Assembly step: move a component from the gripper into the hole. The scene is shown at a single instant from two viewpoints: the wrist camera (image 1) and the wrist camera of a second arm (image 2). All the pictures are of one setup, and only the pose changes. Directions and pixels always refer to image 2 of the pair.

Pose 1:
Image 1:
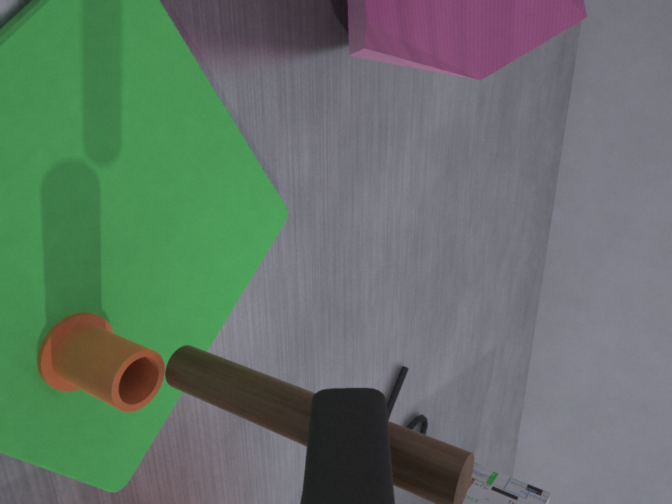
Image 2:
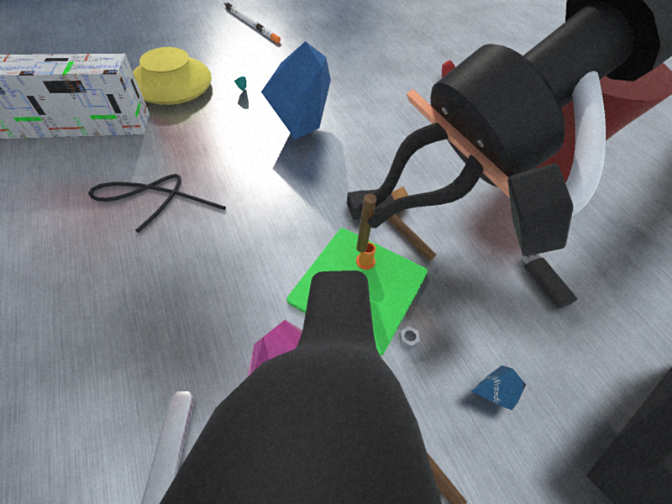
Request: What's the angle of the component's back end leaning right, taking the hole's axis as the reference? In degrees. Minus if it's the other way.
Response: -0.3

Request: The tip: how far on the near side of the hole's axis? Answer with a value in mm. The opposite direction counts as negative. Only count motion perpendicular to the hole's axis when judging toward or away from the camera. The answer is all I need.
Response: 4

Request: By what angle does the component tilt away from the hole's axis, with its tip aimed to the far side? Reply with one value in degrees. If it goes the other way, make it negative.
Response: 0.6
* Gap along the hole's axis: 4 mm

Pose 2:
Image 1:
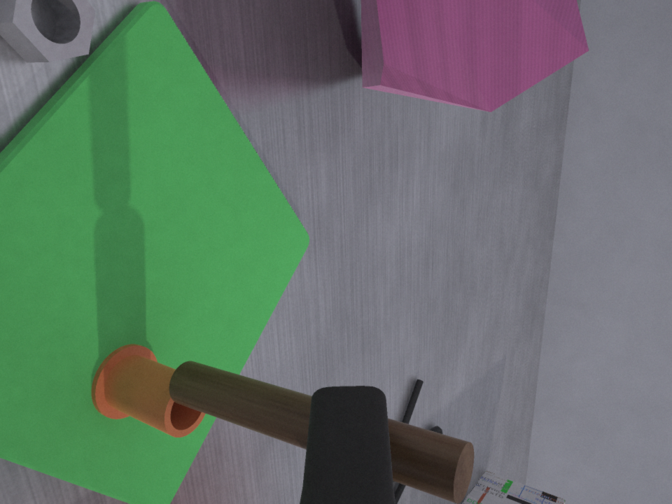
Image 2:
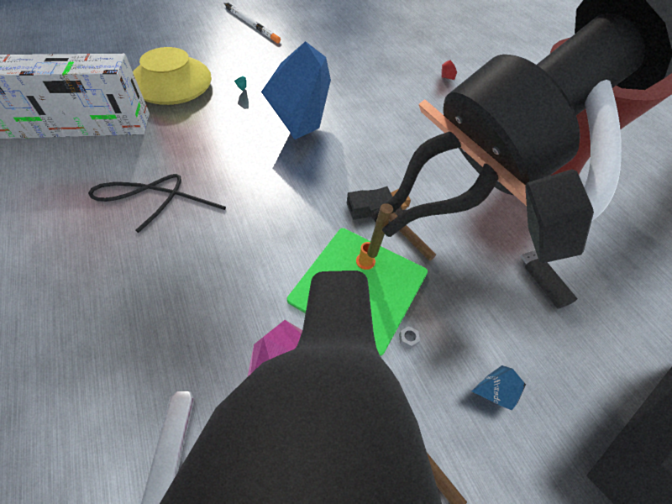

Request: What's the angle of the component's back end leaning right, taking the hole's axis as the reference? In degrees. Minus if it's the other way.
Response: 2.6

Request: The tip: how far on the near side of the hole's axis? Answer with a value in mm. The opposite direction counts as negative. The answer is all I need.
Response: 5

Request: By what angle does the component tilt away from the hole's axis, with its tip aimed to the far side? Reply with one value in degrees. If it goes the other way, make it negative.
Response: 3.0
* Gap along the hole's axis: 1 mm
